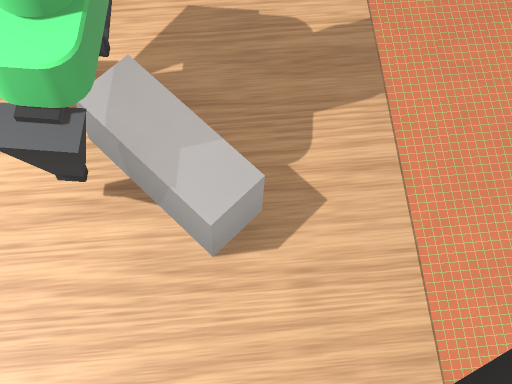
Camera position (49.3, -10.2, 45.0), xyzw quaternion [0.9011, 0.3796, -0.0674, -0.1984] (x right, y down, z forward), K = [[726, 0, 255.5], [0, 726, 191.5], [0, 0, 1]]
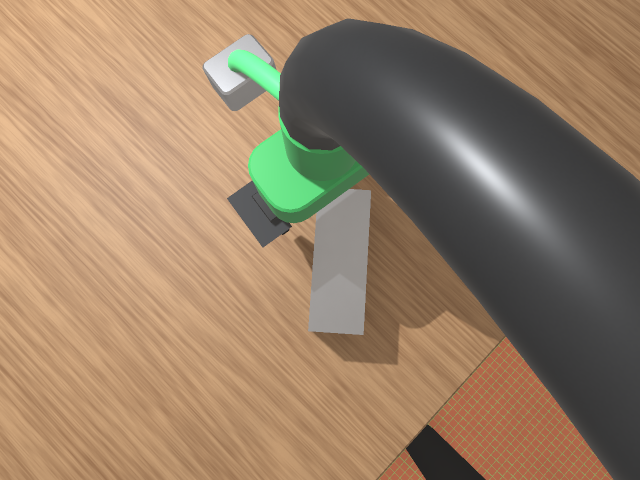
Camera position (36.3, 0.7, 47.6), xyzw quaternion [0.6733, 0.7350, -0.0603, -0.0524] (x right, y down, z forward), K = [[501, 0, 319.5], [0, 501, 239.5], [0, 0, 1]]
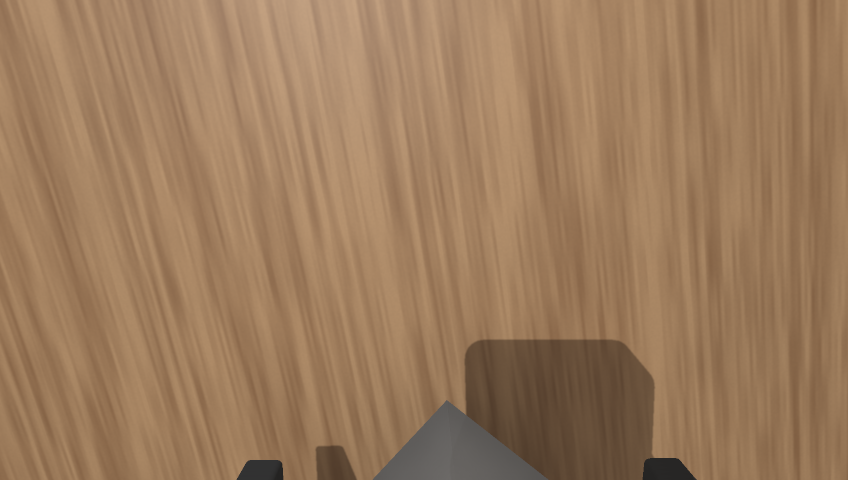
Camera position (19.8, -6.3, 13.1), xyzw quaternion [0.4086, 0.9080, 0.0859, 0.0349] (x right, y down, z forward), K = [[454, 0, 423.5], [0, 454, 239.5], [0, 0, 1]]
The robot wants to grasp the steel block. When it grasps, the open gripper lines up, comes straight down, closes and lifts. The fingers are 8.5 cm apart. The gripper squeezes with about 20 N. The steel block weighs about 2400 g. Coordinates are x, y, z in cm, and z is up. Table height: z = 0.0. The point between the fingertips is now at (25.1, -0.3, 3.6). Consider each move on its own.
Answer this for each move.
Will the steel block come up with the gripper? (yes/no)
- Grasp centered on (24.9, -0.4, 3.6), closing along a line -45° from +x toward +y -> no
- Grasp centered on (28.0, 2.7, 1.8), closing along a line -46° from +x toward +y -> no
